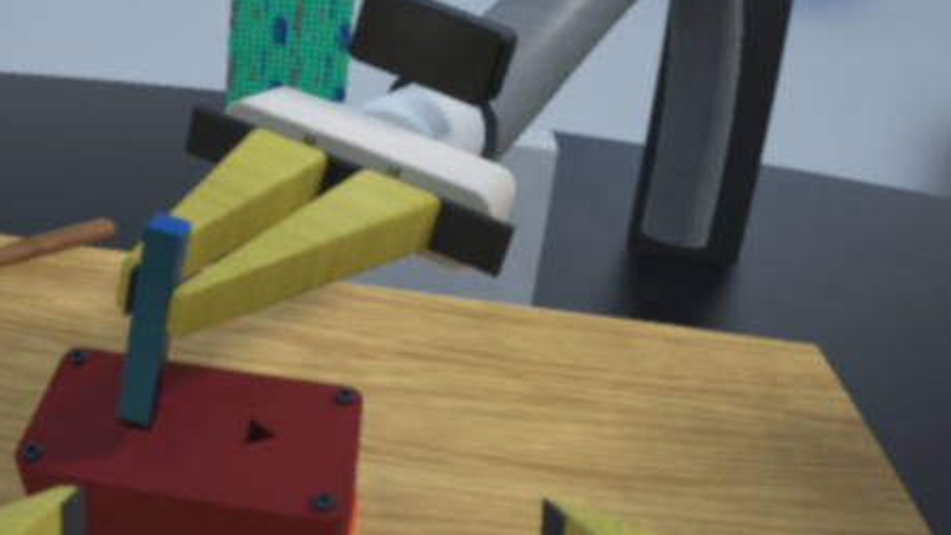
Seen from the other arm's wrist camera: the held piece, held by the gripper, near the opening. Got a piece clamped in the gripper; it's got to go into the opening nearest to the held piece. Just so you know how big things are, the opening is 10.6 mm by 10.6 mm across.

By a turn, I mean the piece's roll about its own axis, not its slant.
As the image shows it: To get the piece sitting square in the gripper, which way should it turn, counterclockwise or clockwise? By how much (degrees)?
Clockwise, 15°
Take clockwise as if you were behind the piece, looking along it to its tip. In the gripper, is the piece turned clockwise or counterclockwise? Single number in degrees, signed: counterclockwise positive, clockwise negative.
15
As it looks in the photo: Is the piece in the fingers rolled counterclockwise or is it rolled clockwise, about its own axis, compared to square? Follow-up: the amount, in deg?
Counterclockwise, 15°
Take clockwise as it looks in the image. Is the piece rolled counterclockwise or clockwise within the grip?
Counterclockwise
